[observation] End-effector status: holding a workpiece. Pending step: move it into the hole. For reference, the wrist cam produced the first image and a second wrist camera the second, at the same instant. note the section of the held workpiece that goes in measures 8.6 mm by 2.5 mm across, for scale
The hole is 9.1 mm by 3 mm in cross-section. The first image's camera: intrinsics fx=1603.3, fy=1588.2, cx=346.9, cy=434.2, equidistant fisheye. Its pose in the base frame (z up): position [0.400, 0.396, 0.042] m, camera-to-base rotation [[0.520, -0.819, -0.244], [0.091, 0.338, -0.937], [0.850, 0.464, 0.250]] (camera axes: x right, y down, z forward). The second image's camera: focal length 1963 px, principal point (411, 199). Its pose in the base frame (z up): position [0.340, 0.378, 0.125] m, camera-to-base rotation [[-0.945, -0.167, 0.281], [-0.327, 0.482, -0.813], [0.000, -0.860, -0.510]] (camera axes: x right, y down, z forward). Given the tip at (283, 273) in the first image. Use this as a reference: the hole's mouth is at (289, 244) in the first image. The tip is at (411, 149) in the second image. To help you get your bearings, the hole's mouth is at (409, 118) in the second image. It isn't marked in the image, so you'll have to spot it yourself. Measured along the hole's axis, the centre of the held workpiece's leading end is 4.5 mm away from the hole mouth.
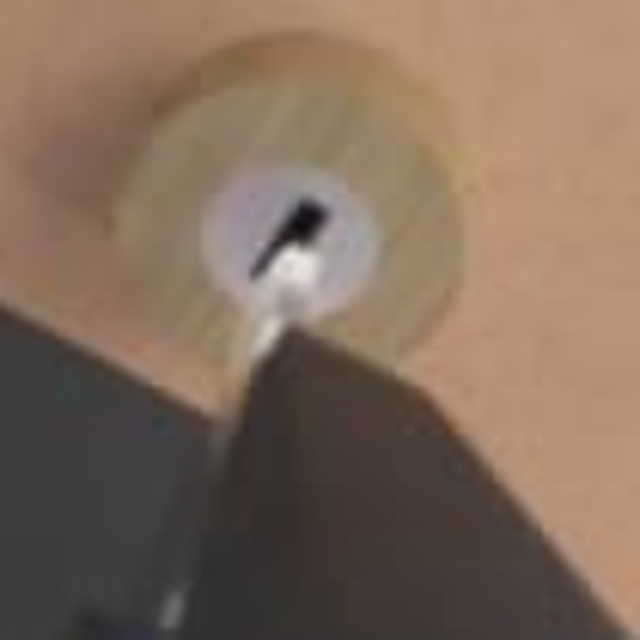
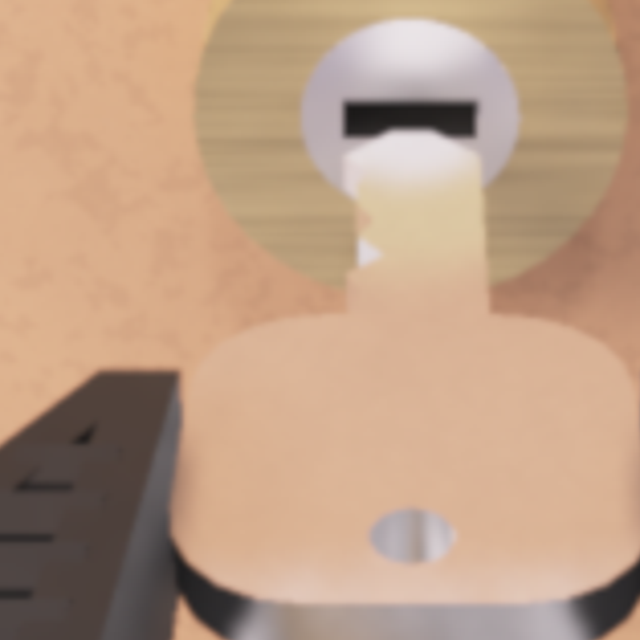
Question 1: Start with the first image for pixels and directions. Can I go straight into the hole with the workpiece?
Yes. It's lined up and straight, so guide it straight in.

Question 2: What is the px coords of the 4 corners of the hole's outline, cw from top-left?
(302, 194), (333, 212), (277, 291), (246, 274)

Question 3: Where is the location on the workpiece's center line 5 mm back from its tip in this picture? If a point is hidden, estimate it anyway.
(276, 305)

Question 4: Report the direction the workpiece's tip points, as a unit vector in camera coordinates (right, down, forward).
[0.08, -0.59, 0.81]

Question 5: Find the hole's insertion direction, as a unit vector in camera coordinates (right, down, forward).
[0.08, -0.59, 0.80]

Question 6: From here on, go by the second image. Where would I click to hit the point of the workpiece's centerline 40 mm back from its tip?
(411, 560)

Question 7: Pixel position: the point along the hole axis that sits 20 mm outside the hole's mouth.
(410, 281)

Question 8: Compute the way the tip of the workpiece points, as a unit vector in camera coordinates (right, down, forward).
[0.00, -0.51, 0.86]

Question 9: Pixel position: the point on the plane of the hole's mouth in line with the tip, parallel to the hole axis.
(411, 117)

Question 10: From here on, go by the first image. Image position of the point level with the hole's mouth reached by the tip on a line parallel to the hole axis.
(290, 246)
